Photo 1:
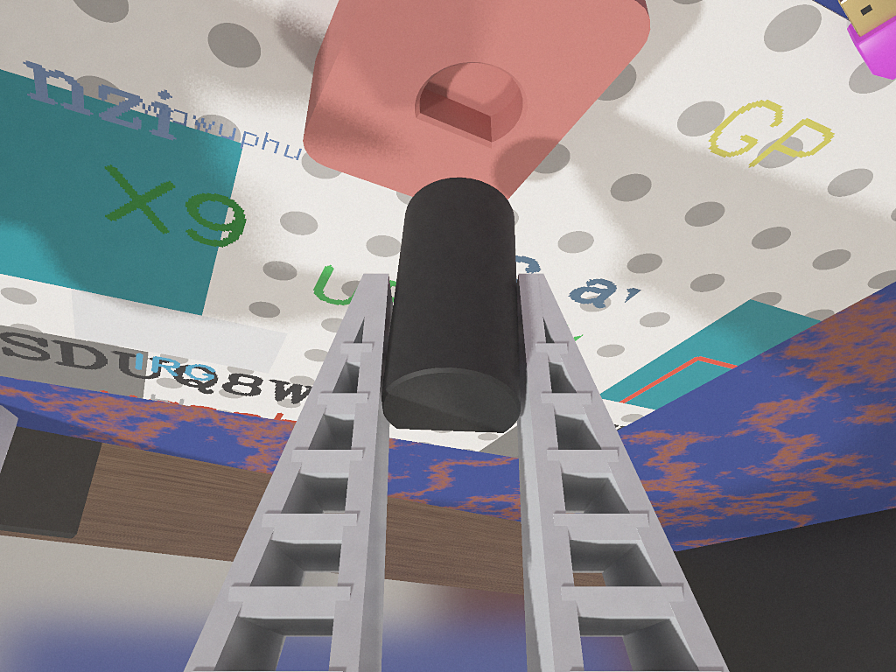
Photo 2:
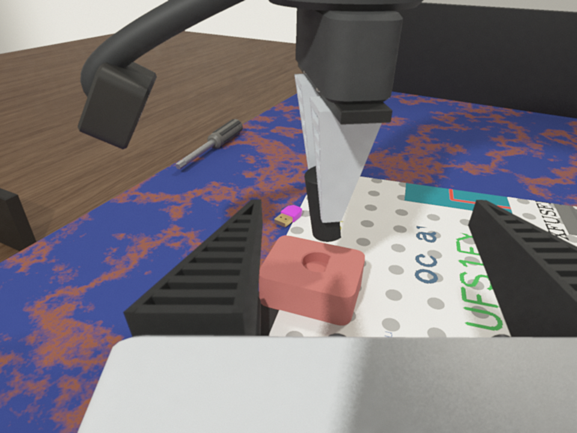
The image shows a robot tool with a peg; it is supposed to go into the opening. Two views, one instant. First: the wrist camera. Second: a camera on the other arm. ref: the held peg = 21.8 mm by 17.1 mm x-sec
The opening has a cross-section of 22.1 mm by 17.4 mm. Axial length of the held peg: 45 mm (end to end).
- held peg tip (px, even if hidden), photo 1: [459, 220]
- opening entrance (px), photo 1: [470, 110]
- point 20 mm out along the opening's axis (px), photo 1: [472, 181]
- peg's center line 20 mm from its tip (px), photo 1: [456, 294]
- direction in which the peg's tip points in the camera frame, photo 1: [0.04, -0.77, 0.63]
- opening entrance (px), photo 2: [318, 260]
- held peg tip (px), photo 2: [328, 231]
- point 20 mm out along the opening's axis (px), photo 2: [320, 237]
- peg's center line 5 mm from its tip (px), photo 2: [328, 225]
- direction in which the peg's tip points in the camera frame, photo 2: [0.14, 0.79, 0.59]
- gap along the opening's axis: 25.9 mm
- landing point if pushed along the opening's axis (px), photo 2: [326, 262]
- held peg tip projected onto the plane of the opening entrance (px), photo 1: [458, 128]
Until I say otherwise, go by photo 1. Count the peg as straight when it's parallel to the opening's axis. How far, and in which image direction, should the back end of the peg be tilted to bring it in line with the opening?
2° to the right
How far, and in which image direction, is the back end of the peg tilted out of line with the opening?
2° to the left
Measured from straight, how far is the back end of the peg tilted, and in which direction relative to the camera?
10°, toward the camera
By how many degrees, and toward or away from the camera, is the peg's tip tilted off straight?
10 degrees, away from the camera.
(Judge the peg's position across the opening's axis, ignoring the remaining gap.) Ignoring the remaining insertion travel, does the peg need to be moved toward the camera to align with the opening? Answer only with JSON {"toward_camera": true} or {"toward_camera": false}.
{"toward_camera": true}
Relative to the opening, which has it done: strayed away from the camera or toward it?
away
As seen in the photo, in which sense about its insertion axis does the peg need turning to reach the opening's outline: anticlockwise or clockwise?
clockwise
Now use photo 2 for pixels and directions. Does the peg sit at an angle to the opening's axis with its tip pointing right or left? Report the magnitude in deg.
8° right
